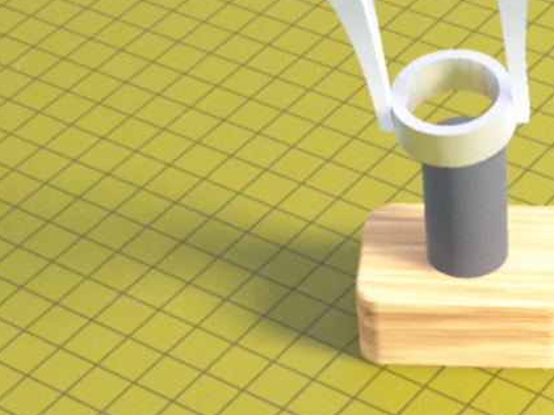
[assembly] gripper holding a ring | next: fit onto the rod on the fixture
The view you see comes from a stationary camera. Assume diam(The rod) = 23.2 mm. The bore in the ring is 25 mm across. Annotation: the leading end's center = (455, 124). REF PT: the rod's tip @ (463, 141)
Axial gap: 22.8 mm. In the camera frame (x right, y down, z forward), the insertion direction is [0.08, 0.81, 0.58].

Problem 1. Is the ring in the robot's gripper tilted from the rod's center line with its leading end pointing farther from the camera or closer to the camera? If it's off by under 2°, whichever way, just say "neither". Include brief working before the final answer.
If it were straight, the ring would be seen about 54° from end-on
It's seen about 45° from end-on
Its top leans 54 - 45 = 9° closer to the camera, so its leading end points farther from the camera
=> Farther
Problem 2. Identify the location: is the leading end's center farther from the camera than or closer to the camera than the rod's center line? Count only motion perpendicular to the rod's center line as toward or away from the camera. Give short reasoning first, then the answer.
Leading end at (455, 124), rod at (463, 141)
Gap along the axis ≈ 22.8 mm
Pushed straight on, it lands at (458, 194)
Its miss has a component of 52.5 px closer to the camera
Scale that way ≈ 2.27 px/mm
Offset = 52.5 / 2.27 = 23.1 mm
=> Closer
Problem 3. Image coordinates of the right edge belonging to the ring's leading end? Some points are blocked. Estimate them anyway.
(515, 119)
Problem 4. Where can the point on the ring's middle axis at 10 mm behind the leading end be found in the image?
(451, 96)
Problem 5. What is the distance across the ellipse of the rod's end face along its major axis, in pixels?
86 px
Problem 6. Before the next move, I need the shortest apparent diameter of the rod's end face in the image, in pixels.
51 px
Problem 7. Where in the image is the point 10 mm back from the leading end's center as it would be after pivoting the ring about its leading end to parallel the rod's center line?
(453, 92)
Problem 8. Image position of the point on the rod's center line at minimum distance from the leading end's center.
(460, 72)
